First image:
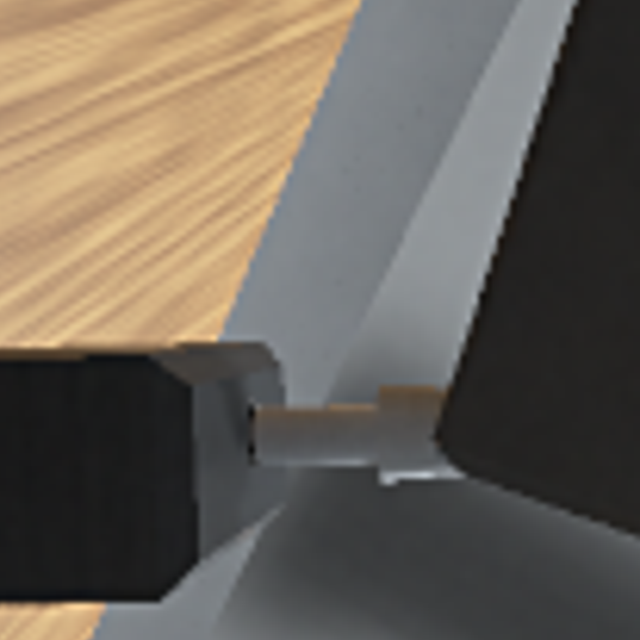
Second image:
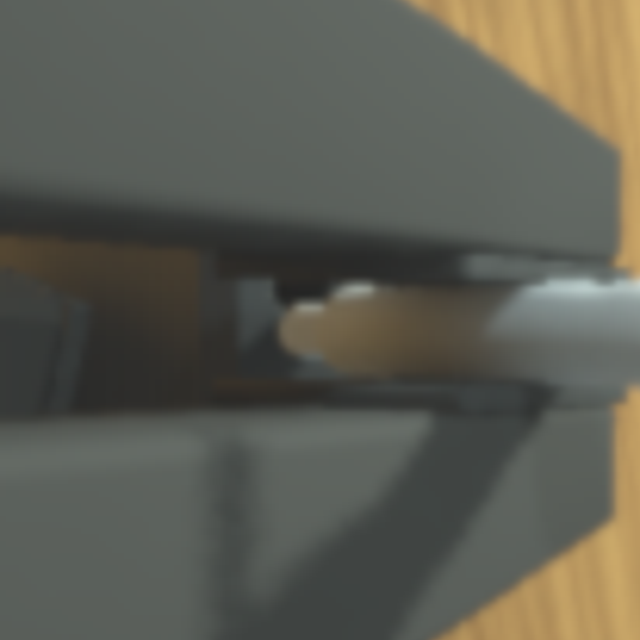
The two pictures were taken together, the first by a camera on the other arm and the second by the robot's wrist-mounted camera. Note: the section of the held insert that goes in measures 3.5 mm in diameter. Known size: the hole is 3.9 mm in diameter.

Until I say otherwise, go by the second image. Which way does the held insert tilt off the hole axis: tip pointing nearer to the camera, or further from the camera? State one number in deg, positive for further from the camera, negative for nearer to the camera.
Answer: 0
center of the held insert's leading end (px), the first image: x=258, y=435
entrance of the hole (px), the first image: x=255, y=434
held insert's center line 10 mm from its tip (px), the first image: x=419, y=432
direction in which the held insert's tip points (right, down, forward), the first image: [-1.00, 0.02, 0.04]
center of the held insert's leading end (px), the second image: x=307, y=330
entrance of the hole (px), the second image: x=303, y=288
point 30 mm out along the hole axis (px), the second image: x=552, y=283
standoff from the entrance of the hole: 0.8 mm
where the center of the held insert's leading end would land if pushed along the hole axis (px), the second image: x=301, y=330
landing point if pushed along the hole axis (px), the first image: x=245, y=436
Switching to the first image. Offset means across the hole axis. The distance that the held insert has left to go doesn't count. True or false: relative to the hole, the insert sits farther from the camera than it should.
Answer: False
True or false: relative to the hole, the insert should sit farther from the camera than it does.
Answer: True
